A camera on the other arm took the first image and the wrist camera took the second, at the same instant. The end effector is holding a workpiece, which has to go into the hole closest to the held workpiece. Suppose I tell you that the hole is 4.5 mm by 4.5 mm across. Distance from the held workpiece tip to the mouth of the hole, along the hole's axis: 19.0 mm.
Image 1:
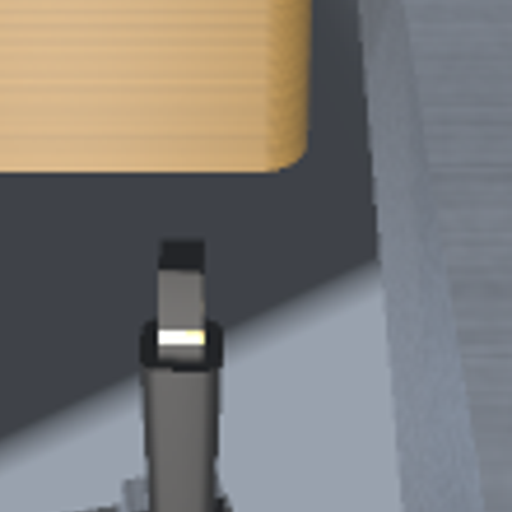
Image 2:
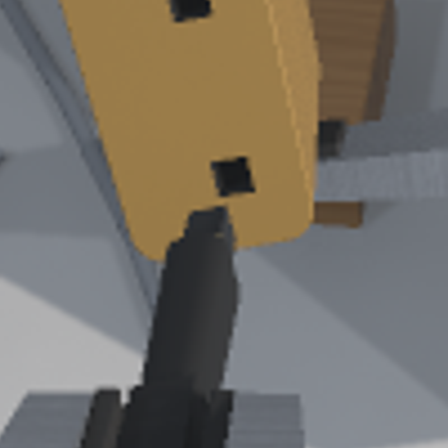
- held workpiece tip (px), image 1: (181, 254)
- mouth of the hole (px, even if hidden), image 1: (200, 102)
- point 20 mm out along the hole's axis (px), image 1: (203, 266)
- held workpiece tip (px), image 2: (212, 225)
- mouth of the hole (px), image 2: (232, 177)
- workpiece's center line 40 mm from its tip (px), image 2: (175, 413)
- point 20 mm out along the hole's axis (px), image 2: (221, 246)
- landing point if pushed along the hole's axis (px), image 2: (225, 161)
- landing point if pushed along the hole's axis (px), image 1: (177, 99)
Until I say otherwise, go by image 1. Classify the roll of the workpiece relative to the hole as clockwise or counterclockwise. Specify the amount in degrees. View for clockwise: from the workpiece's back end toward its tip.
Hard to tell from this view: probably between 24 degrees clockwise and 7 degrees counterclockwise. A closer look or another angle would help.
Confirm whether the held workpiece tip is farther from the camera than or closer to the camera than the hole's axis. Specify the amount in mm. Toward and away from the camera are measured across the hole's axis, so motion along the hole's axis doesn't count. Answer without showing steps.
farther, 0.5 mm
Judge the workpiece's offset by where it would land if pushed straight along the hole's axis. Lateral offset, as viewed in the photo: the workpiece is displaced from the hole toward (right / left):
Left
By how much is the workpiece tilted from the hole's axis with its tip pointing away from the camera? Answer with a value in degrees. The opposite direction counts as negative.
0
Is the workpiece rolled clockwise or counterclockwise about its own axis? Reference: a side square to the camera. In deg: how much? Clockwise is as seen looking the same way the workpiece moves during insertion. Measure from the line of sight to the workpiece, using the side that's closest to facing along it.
Hard to tell from this view: somewhere between 5 degrees clockwise and 29 degrees counterclockwise. I'd look again from closer, or from another side.
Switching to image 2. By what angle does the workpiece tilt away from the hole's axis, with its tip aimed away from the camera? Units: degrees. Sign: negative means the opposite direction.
1
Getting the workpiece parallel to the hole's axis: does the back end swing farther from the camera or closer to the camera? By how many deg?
farther, 1 degree
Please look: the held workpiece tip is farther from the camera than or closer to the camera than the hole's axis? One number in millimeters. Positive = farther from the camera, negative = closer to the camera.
-1.7
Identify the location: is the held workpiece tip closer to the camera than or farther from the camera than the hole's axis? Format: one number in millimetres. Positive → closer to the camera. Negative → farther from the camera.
1.7
